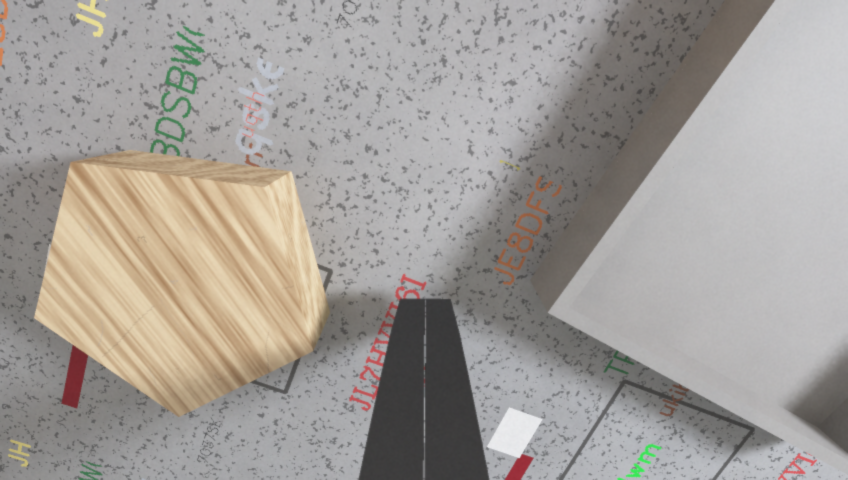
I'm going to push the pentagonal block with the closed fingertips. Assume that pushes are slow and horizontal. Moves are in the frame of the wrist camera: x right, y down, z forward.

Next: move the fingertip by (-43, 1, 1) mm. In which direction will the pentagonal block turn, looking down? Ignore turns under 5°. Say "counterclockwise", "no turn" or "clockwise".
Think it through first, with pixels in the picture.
The push goes from (425, 313) to (278, 315).
In the picture, it goes mostly left.
The center of mass is at (194, 277). Projected to the push's height, it's at (197, 274).
The push's line passes below the center of mass.
Pushing left, below the center of mass, turns it clockwise.
Answer: clockwise
